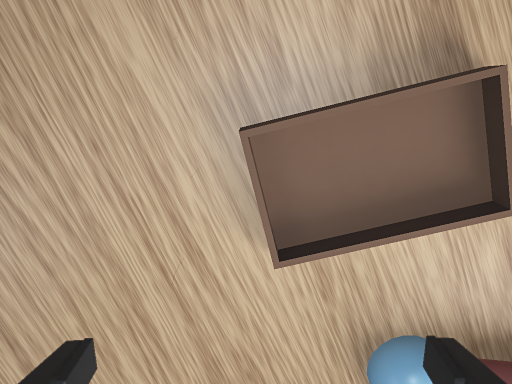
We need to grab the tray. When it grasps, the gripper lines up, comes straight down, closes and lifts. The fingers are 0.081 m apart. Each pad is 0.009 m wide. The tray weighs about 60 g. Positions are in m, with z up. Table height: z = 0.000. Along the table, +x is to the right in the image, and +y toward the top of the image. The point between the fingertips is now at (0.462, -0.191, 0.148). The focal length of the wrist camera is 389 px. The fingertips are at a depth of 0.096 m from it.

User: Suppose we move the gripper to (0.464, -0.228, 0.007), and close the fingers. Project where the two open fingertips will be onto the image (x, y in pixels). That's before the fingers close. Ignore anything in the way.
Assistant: (195, 253) and (325, 252)

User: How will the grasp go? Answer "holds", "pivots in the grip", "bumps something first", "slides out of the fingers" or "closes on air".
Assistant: bumps something first

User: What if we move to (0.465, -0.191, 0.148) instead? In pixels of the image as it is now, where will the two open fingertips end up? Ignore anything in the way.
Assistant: (107, 352) and (434, 350)

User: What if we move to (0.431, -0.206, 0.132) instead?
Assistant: (19, 360) and (289, 358)

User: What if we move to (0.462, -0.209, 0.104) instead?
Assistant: (149, 316) and (368, 314)

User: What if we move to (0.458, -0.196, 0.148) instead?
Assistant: (82, 372) and (404, 370)

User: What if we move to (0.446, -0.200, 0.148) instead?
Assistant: (36, 382) and (355, 380)
